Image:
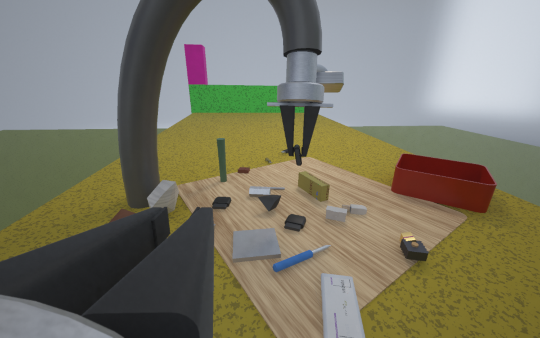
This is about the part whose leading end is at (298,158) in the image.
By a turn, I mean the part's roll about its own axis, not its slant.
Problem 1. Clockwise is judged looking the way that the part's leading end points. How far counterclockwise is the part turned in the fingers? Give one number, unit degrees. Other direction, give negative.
-11.2
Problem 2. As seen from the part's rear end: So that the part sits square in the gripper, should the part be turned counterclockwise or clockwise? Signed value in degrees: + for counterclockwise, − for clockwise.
11.2
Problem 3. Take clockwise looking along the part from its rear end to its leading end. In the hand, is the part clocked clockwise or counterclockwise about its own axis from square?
Clockwise
